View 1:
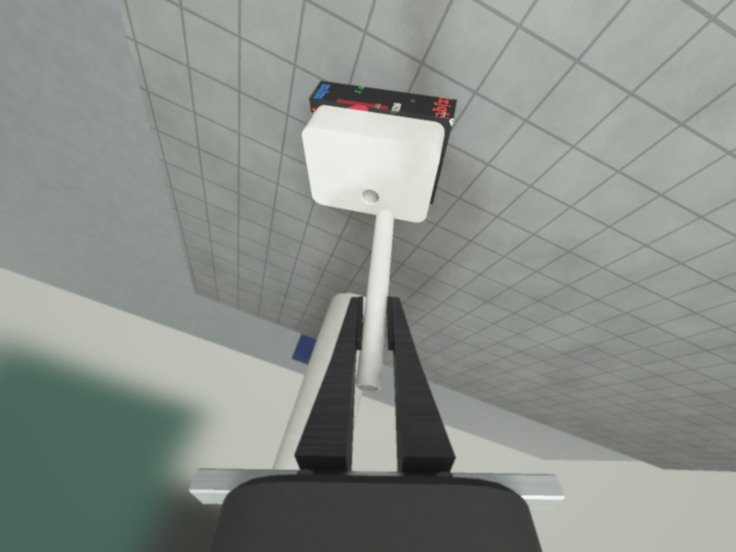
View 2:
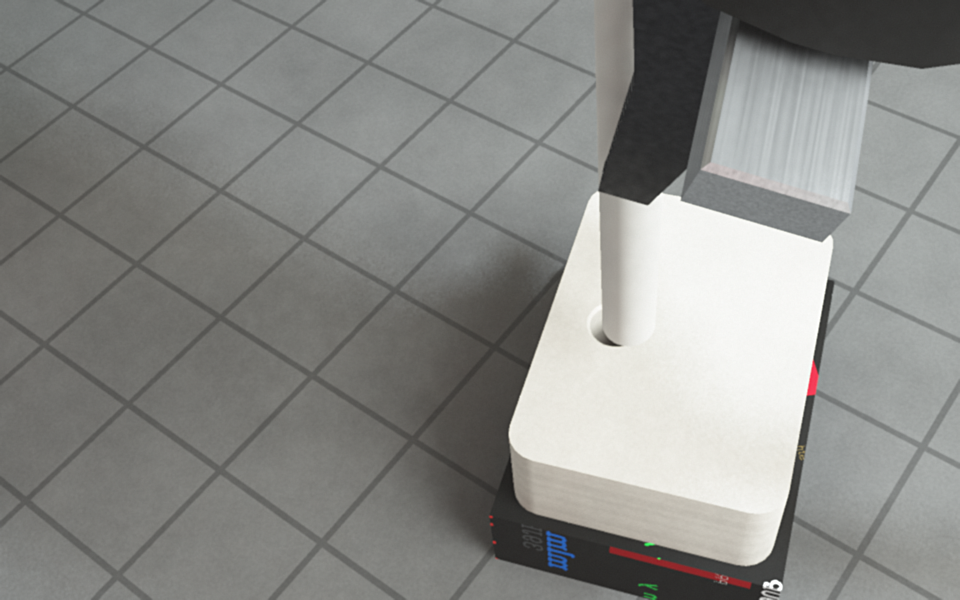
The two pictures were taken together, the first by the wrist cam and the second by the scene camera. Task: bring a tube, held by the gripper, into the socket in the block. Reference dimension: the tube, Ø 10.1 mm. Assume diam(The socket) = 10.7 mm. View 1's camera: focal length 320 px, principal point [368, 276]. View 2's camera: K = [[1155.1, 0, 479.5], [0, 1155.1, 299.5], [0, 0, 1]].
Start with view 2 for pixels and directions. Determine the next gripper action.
Swing the tube's back end 8° away from the camera, pivoting on its tip. Shift the tube 2.7 mm left and 14.3 mm away from the camera. Then push it straight in.
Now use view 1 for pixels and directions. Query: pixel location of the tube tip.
[385, 216]
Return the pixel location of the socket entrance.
[370, 197]
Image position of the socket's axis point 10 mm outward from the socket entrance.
[366, 208]
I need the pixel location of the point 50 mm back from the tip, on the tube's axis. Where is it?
[377, 290]
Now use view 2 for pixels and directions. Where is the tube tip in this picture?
[628, 322]
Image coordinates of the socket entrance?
[615, 324]
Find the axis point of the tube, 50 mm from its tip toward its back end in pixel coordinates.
[630, 167]
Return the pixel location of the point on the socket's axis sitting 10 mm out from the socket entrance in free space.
[615, 295]
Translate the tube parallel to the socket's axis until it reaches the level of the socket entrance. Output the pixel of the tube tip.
[625, 380]
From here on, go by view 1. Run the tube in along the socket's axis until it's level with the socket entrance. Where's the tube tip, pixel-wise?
[392, 194]
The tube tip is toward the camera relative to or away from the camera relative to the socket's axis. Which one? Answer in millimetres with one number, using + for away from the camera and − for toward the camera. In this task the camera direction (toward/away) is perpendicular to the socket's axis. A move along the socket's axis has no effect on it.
-8.1
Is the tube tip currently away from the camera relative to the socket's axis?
No
